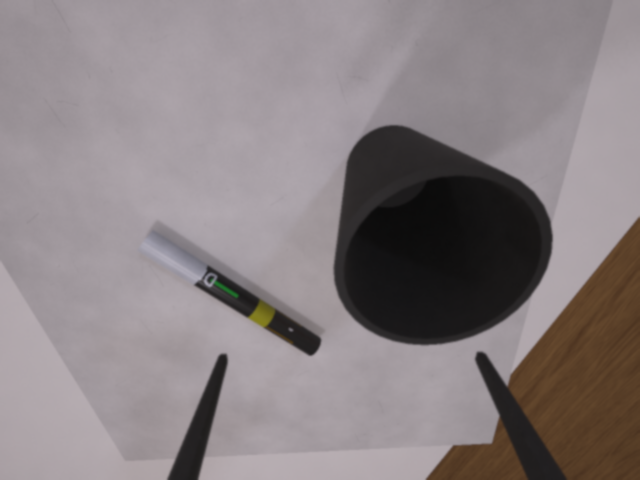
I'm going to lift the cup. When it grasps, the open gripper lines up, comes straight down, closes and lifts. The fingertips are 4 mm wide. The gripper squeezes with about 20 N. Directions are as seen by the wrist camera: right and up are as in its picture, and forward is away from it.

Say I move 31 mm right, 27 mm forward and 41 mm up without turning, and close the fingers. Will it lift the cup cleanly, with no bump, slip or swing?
Yes.
